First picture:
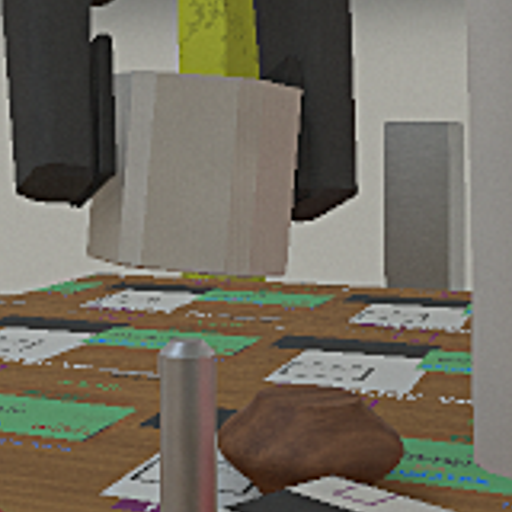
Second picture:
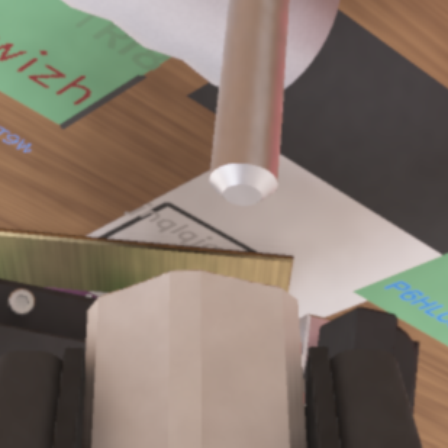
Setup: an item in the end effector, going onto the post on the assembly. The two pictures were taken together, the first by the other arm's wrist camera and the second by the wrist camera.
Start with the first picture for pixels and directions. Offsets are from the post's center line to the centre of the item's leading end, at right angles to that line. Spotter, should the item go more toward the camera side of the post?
No
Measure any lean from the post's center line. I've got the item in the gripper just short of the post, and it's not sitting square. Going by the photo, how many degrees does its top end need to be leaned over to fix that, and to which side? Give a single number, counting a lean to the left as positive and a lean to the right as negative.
5°
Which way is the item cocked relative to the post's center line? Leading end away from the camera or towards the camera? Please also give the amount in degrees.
2° towards
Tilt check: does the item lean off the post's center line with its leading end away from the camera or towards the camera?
towards
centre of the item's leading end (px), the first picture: x=185, y=265
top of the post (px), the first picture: x=187, y=340
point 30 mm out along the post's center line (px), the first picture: x=185, y=93
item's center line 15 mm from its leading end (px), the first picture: x=196, y=133
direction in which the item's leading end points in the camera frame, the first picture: [-0.09, 1.00, -0.01]
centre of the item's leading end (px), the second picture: x=196, y=322
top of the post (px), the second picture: x=242, y=195
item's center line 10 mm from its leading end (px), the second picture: x=197, y=416
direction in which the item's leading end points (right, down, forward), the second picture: [0.00, -0.80, 0.60]
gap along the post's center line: 10.2 mm
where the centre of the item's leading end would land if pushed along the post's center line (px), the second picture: x=205, y=236
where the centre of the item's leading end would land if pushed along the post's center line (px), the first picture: x=186, y=354
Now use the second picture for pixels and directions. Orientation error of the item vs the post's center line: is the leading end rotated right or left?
left
